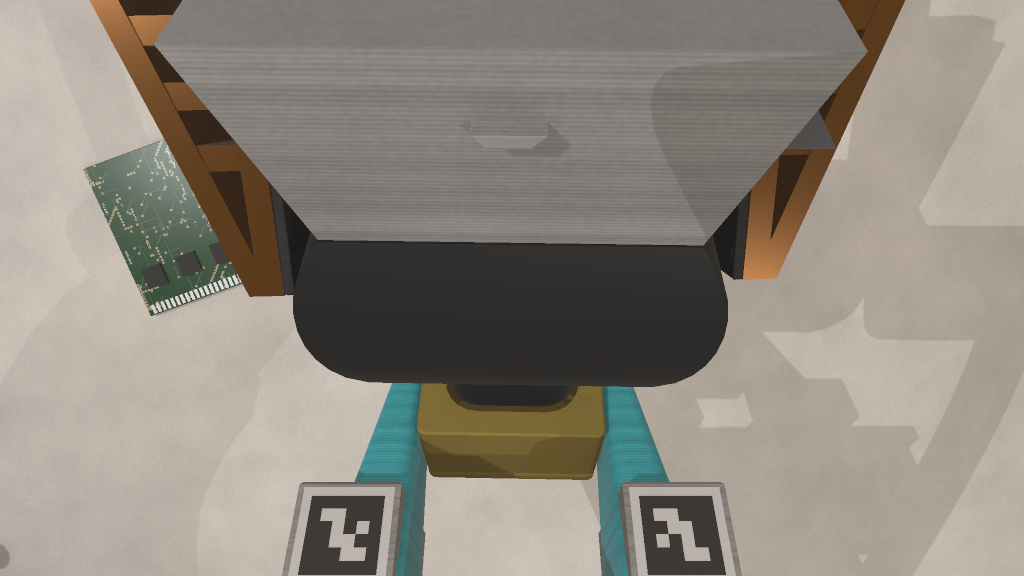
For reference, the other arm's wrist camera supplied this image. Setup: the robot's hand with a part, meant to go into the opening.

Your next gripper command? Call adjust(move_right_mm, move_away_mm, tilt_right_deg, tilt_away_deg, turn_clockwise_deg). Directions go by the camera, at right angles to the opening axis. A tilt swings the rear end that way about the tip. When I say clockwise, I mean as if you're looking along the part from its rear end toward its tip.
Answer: adjust(0.1, -0.2, 0, 0, 0)

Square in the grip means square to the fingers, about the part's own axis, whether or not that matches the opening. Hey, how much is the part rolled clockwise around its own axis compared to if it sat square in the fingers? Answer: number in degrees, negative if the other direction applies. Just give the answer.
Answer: 4

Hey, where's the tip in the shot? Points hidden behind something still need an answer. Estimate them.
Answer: [511, 379]

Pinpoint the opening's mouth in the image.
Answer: [512, 380]

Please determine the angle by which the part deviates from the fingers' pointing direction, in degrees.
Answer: 36°

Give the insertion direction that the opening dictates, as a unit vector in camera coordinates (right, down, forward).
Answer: [0.00, 0.61, 0.80]

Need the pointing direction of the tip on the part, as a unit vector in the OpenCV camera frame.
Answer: [0.00, 0.60, 0.80]

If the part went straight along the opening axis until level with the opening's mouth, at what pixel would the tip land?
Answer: [511, 379]

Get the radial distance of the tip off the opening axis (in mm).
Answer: 0 mm
